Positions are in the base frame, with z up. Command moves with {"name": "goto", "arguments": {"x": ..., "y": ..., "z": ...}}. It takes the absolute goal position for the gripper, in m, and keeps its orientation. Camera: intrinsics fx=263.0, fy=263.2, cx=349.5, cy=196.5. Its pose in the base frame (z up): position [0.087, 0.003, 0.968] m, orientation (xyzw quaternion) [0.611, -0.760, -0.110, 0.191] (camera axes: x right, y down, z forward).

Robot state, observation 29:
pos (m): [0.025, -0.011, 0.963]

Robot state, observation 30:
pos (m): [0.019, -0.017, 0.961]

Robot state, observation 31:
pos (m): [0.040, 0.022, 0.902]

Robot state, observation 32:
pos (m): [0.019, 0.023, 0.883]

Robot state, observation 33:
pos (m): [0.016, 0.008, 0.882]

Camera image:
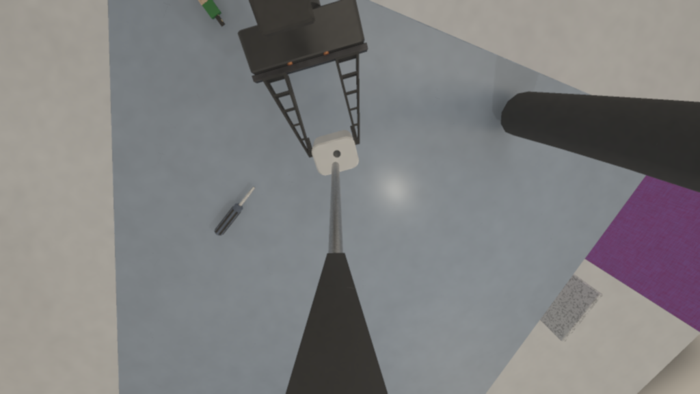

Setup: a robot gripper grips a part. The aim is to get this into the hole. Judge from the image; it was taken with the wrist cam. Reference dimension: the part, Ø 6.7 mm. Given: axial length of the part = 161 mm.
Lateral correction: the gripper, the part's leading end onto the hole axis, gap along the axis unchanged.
{"name": "goto", "arguments": {"x": 0.018, "y": 0.005, "z": 0.882}}

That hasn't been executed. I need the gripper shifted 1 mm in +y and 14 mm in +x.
{"name": "goto", "arguments": {"x": 0.030, "y": 0.009, "z": 0.882}}
